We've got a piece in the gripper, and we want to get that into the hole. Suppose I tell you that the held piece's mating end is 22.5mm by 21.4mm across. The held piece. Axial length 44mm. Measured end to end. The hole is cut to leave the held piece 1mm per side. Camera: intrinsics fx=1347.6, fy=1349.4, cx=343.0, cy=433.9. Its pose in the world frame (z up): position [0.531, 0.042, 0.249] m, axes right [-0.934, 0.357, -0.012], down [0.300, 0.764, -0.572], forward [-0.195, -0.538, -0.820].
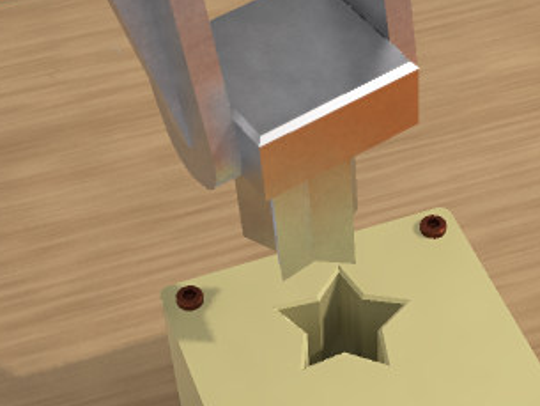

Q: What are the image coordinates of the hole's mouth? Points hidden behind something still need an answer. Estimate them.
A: [342, 320]
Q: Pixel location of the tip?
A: [305, 236]
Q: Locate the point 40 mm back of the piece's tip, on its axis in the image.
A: [289, 68]
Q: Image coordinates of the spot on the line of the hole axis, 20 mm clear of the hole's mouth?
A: [340, 253]
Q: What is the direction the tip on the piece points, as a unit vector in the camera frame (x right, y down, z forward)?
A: [0.04, 0.56, 0.82]
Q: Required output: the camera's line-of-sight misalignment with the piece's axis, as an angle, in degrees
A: 43°
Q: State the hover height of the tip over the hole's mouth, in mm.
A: 25.1 mm
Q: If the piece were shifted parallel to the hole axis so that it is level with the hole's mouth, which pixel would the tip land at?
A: [310, 321]
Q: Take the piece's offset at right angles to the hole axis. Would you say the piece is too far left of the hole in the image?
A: Yes
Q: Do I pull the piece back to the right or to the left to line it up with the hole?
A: right
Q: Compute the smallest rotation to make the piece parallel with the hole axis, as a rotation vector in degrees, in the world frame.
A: [0, -2, 0]
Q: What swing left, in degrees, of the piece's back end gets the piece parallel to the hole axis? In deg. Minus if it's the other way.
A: -2
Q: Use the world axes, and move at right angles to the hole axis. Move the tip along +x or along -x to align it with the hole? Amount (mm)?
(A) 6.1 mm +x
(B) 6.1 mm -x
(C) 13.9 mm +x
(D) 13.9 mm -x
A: B
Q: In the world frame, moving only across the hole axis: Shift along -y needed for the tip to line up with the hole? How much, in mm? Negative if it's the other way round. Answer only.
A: -2.1
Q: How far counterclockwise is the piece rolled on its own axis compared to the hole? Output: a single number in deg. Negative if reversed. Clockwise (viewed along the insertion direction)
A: 13
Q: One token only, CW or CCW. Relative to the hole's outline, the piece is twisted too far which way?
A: CCW
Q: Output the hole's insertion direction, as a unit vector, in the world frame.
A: [0.00, 0.00, -1.00]
